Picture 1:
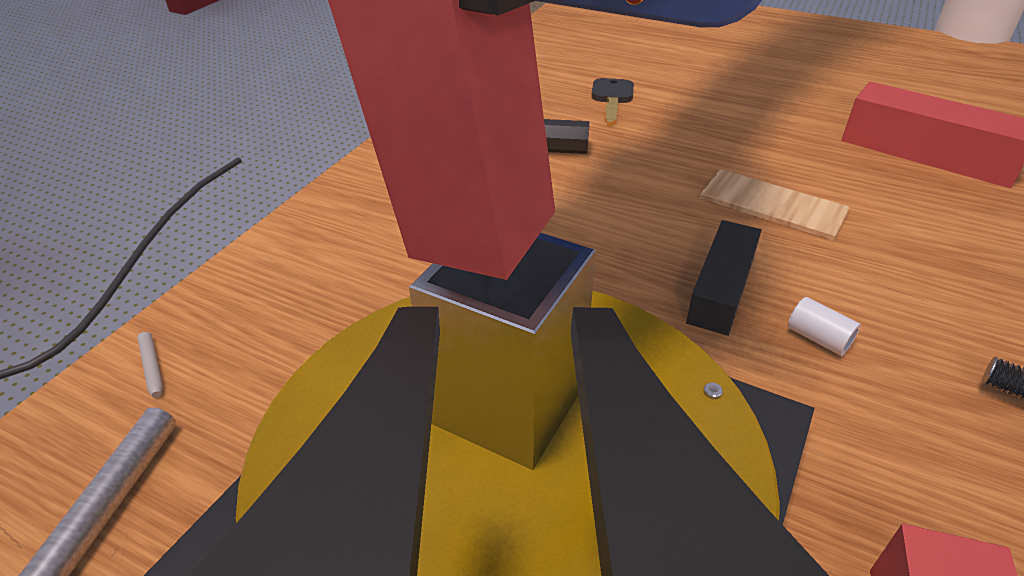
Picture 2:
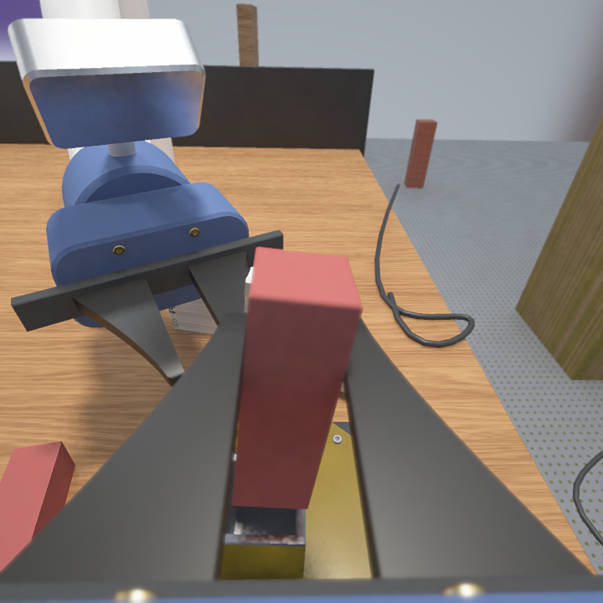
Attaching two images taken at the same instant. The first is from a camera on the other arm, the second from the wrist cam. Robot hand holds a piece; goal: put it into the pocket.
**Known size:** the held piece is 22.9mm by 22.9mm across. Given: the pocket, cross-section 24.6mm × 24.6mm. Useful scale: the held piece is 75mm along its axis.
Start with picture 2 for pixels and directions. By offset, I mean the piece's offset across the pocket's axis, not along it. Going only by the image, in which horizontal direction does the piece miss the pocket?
Rightward
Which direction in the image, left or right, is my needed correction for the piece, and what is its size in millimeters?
Left, 3.8 mm
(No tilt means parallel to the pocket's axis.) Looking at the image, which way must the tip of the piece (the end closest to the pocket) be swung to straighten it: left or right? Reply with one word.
right
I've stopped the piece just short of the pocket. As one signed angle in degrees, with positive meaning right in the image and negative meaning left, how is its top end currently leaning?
7°
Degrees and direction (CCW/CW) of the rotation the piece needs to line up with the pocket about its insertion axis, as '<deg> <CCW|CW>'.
2 CW
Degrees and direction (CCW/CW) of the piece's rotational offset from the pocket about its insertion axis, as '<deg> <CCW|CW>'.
2 CCW
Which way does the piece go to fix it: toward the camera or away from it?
Toward the camera, 2.2 mm.
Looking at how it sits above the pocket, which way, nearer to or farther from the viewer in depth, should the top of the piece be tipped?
Toward the viewer
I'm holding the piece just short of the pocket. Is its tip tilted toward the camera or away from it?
Toward the camera.
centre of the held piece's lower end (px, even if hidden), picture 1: (483, 236)
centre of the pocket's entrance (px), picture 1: (505, 266)
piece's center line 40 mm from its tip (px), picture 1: (443, 51)
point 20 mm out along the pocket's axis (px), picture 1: (503, 188)
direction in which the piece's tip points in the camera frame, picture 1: [0.14, 0.74, 0.65]
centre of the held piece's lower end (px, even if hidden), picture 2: (271, 473)
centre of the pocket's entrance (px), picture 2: (260, 495)
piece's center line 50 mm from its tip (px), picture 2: (290, 357)
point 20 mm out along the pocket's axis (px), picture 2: (258, 461)
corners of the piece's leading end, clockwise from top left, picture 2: (240, 442), (303, 446), (305, 508), (233, 504)
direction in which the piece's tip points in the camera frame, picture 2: [-0.13, 0.83, 0.53]
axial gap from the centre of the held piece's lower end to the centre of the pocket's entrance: 8.8 mm
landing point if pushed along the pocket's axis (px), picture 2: (271, 487)
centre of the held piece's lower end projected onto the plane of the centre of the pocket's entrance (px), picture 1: (485, 268)
